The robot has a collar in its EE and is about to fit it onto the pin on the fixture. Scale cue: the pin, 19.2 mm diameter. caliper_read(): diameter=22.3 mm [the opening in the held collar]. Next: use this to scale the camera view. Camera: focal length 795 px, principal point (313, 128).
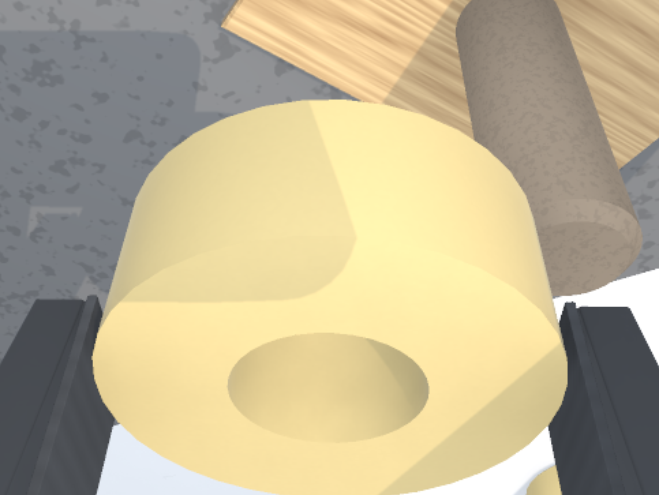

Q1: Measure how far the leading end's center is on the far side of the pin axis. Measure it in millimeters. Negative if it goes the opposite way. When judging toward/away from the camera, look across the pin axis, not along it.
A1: -8

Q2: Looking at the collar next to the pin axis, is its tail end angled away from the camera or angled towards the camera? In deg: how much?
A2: 0°

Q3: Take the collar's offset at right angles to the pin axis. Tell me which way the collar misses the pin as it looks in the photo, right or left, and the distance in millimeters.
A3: Left, 31 millimeters

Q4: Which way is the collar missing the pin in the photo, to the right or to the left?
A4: It's missing it to the left.

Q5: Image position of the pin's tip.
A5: (571, 260)

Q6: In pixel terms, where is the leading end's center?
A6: (331, 254)

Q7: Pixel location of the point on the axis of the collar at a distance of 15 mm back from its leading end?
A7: (328, 354)

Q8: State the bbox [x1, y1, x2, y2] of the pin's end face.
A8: [512, 221, 630, 296]

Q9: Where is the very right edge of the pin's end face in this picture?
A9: (630, 254)

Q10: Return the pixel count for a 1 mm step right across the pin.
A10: 7.8

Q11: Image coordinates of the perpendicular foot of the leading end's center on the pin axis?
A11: (574, 272)

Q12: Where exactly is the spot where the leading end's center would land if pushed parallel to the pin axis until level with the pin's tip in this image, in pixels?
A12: (331, 242)

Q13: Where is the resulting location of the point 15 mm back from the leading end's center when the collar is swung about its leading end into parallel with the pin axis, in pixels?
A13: (328, 354)
